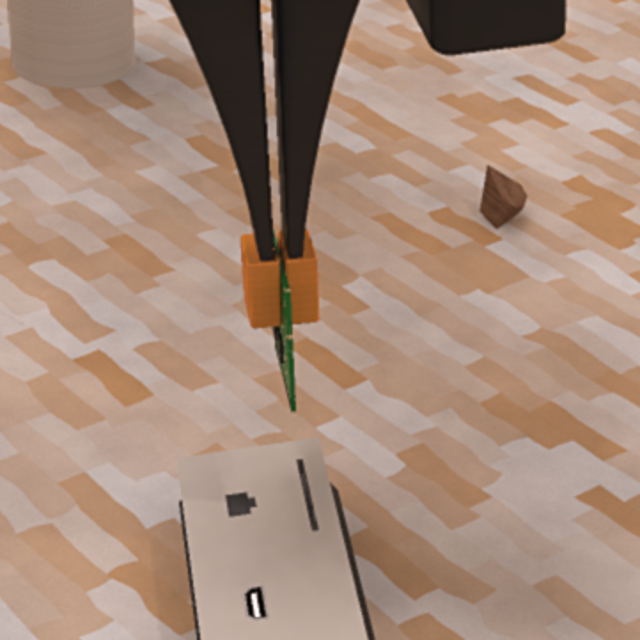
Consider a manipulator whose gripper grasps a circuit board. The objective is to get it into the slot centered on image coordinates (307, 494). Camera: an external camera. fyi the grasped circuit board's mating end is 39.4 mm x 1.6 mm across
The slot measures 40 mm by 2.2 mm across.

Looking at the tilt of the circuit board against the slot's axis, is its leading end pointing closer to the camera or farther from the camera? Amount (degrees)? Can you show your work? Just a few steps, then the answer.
Leading end at [285, 379]
30 mm back along its center line: [281, 297]
If it were straight, that would be at [276, 298]
The difference has a component of 0.1 px farther from the camera
At about 1.63 px/mm, that's 0.1 / 1.63 = 0.1 mm
Its rear end leans asin(0.1 / 30) = 0° that way
Answer: 0°
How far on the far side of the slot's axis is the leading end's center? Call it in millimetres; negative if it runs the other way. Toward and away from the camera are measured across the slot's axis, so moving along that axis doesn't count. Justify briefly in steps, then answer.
Leading end at [285, 379], slot at [307, 494]
Gap along the axis ≈ 35.9 mm
Pushed straight in, it lands at [295, 470]
Its miss has a component of 24.9 px farther from the camera
Scale that way ≈ 1.79 px/mm
Offset = 24.9 / 1.79 = 13.9 mm
Answer: 13.9
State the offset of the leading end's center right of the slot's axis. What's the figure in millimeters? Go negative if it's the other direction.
-3.0
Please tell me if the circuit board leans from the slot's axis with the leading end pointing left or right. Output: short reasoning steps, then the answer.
Leading end at [285, 379]
30 mm back along its center line: [281, 297]
If it were straight, that would be at [276, 298]
The difference has a component of 4.7 px right
At about 3.24 px/mm, that's 4.7 / 3.24 = 1.5 mm
Its rear end leans asin(1.5 / 30) = 3° that way, so its leading end points left
Answer: left
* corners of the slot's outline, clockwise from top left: [296, 459], [302, 458], [319, 530], [312, 531]
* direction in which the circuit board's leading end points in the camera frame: [-0.01, 0.84, 0.55]
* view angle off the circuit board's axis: 57°
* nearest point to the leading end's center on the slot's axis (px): [297, 401]
